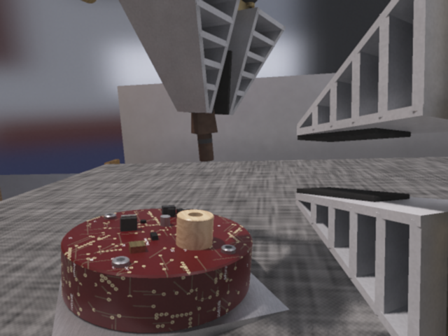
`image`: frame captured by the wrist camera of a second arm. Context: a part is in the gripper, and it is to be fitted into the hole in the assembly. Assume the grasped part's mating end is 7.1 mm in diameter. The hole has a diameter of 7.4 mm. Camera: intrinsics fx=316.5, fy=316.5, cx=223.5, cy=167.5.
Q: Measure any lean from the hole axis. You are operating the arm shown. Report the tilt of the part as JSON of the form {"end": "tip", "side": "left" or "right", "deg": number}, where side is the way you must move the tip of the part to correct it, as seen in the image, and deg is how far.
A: {"end": "tip", "side": "left", "deg": 8}
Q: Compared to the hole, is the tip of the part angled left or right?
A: Right.
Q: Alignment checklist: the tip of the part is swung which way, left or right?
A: right
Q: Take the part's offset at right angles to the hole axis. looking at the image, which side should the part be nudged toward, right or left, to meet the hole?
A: left
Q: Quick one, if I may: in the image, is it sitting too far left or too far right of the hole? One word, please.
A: right
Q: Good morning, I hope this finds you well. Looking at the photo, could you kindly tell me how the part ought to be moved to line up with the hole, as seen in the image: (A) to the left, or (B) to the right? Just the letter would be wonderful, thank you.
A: A
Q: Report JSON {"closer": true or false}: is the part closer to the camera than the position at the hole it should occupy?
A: {"closer": false}
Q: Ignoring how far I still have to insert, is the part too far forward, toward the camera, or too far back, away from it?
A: It's too far back.
